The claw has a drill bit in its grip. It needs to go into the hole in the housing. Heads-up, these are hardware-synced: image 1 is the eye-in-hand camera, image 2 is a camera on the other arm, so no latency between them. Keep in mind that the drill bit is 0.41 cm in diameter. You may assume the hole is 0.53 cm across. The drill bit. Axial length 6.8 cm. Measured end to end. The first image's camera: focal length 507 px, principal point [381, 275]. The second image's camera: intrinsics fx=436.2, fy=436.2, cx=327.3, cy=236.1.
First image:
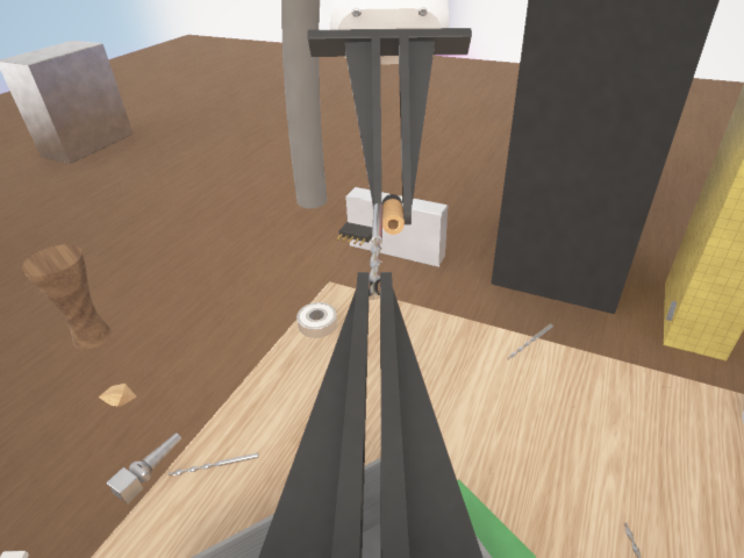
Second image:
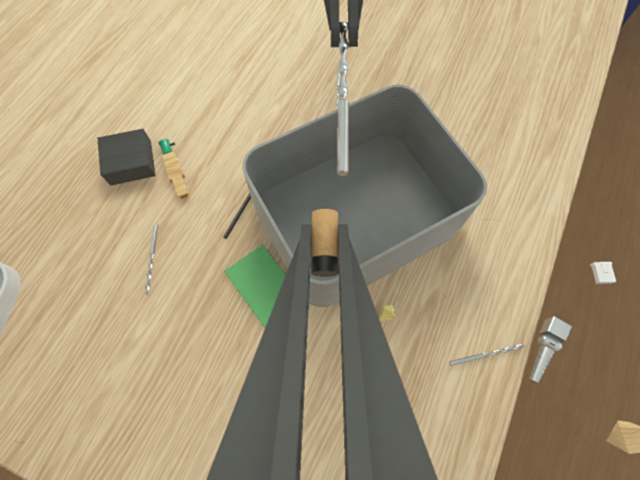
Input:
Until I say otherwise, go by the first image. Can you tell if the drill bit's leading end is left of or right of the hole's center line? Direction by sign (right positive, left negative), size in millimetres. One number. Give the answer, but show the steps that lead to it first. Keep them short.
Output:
Leading end at [378, 207], hole at [393, 225]
Gap along the axis ≈ 10.3 mm
Pushed straight in, it lands at [378, 197]
Its miss has a component of 14.0 px left
Scale that way ≈ 2.19 px/mm
Offset = 14.0 / 2.19 = 6.4 mm
Final answer: -6.4
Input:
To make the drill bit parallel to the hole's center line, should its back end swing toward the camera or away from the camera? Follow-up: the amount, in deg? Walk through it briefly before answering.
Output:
Leading end at [378, 207]
50 mm back along its center line: [375, 267]
If it were straight, that would be at [378, 267]
The difference has a component of 0.1 px toward the camera
At about 2.45 px/mm, that's 0.1 / 2.45 = 0.0 mm
Its back end leans asin(0.0 / 50) = 0° that way
Final answer: 0 deg
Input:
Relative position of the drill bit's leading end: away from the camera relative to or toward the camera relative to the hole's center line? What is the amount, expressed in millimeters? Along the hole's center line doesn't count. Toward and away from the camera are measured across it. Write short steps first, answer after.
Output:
The first image: leading end at [378, 207], hole at [393, 225]
The second image: leading end at [342, 174], hole at [324, 213]
Let g be the gap along the axis, d the offset away from the first image's camera, and s the offset to the right in the first image
s ≈ -6.4 mm
In the first image it looks -7.9 mm out along the axis: 0.45 g + 0.89 d + 0.03 s = -7.9
In the second image it looks 14.4 mm out along the axis: 0.94 g - 0.35 d = 14.4
Solving: g = 10.2 mm, d = -13.8 mm
Final answer: toward, 13.8 mm
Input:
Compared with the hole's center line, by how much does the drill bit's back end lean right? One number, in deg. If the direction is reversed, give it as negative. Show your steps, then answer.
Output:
Leading end at [378, 207]
50 mm back along its center line: [375, 267]
If it were straight, that would be at [378, 267]
The difference has a component of 2.6 px left
At about 2.87 px/mm, that's 2.6 / 2.87 = 0.9 mm
Its back end leans asin(0.9 / 50) = 1° that way, so its leading end points right
Final answer: -1
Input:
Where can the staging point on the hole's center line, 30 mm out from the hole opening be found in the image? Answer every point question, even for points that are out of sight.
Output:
[394, 257]
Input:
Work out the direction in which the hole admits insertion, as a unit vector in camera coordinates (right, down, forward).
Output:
[0.00, -0.53, 0.84]
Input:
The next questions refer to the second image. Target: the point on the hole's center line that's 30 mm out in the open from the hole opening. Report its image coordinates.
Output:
[325, 144]
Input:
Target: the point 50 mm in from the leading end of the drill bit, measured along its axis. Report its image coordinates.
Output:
[343, 59]
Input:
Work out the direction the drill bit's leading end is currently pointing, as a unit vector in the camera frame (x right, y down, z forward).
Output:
[-0.02, 0.95, -0.30]
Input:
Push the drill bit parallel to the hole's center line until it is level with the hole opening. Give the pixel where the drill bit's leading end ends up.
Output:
[343, 200]
